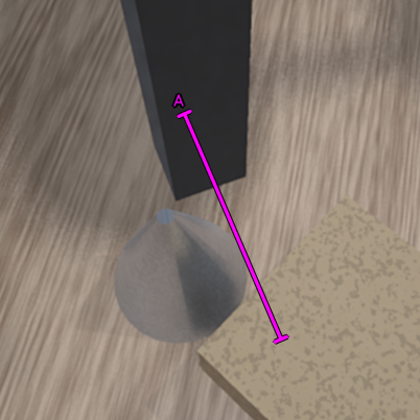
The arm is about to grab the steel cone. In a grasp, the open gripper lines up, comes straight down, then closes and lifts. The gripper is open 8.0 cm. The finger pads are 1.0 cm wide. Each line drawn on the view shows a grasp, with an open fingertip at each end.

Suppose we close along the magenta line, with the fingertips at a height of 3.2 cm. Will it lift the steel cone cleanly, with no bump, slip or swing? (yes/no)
no
